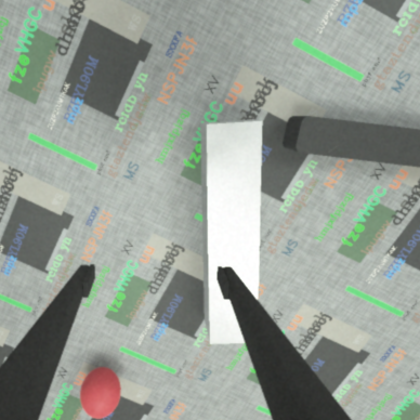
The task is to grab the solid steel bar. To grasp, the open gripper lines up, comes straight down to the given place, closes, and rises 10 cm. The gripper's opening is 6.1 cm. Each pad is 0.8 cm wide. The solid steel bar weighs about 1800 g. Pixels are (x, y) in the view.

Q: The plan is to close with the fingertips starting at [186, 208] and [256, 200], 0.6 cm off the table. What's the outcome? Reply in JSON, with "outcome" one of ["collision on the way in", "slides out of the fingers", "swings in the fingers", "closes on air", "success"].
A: {"outcome": "swings in the fingers"}
